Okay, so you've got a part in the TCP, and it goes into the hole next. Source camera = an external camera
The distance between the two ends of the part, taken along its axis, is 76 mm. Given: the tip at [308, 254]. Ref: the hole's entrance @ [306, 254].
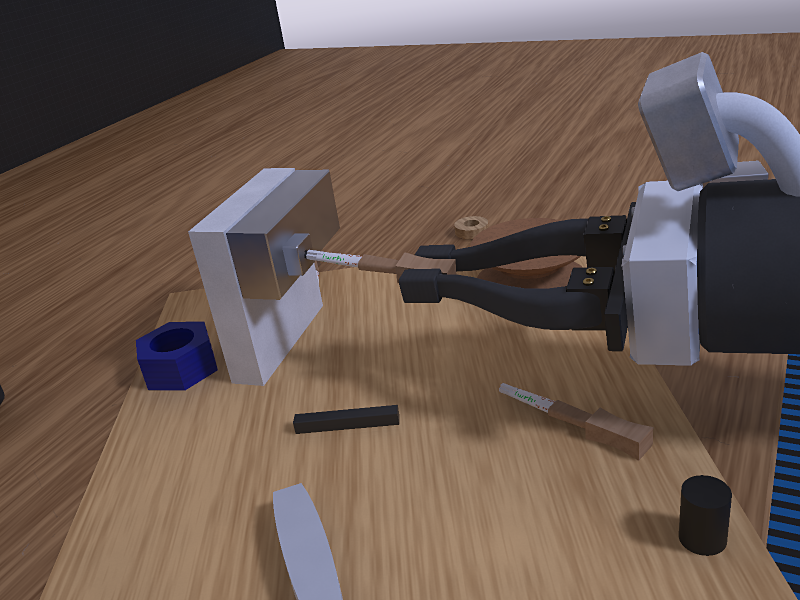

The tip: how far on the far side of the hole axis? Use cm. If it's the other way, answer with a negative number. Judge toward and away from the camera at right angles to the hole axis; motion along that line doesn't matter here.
0.0
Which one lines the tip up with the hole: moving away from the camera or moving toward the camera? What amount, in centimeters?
0.0 cm
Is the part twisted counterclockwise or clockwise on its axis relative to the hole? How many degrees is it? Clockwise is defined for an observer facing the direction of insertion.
Hard to tell from this view: somewhere between 13.0 degrees clockwise and 38.0 degrees counterclockwise. I'd look again from closer, or from another side.
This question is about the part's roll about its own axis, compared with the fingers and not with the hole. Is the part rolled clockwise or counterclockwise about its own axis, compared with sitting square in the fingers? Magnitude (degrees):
Can't tell exactly from this view: probably between 4.0 degrees clockwise and 47.0 degrees counterclockwise. I'd look again from closer, or from another side.
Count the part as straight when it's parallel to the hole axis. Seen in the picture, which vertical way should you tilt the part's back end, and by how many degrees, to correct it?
Up, 6.2°
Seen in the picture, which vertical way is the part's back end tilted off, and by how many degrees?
Down, 6.2°
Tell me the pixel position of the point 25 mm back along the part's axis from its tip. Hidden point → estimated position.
[353, 260]
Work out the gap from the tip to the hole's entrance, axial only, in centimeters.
0.1
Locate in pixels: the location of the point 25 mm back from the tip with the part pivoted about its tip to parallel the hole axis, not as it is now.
[354, 255]
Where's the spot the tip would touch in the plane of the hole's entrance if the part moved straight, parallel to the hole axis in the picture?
[306, 254]
